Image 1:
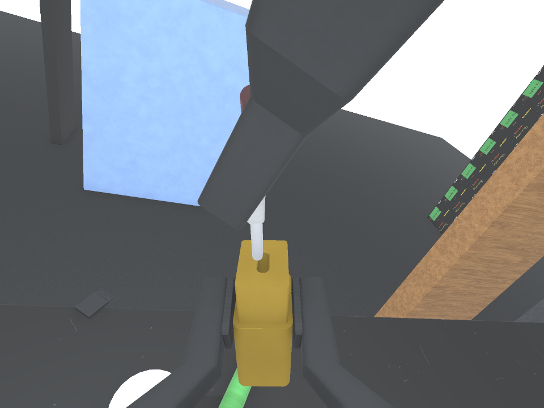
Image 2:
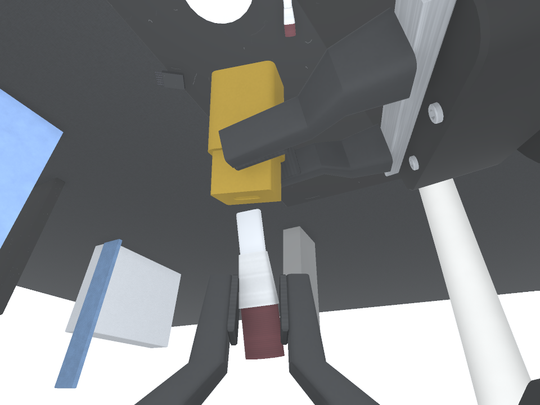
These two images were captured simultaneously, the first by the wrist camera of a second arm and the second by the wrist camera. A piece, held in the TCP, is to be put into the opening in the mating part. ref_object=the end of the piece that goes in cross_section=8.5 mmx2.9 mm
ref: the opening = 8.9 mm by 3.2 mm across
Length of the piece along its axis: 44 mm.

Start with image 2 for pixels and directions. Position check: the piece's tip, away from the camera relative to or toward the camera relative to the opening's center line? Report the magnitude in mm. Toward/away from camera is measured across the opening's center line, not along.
away, 1 mm

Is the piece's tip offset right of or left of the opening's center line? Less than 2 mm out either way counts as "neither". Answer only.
neither

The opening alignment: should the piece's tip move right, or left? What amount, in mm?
0 mm

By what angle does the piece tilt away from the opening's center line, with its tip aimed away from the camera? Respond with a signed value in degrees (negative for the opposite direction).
2.4

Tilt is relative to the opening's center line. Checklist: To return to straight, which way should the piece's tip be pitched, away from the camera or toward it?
The tip should be pitched 2.4° toward the camera.

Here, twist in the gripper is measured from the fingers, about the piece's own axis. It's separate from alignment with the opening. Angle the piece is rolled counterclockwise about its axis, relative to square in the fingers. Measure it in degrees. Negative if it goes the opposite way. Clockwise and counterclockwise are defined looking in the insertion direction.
17.2

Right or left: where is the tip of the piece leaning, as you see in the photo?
left

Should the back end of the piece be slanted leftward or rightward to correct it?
It should be slanted leftward.
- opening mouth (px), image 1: [263, 261]
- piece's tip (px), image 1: [257, 249]
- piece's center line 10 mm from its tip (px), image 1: [256, 223]
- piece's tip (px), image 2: [248, 211]
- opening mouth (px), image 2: [247, 197]
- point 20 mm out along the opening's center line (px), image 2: [246, 259]
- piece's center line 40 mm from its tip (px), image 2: [263, 341]
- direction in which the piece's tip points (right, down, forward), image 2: [-0.13, -0.95, 0.28]
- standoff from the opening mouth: 4 mm
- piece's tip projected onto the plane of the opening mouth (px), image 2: [248, 199]
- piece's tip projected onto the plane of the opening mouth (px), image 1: [258, 261]
